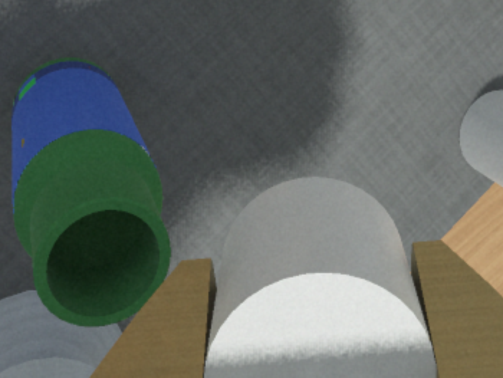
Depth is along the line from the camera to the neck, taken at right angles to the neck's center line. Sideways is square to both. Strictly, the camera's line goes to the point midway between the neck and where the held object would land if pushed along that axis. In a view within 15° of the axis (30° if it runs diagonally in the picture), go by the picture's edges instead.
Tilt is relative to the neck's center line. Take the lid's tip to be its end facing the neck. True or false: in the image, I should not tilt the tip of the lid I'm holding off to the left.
False

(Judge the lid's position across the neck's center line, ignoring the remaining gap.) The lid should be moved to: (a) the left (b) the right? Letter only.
a

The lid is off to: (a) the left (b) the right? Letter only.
b

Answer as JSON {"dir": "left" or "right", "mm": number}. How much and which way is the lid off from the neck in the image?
{"dir": "right", "mm": 24.0}
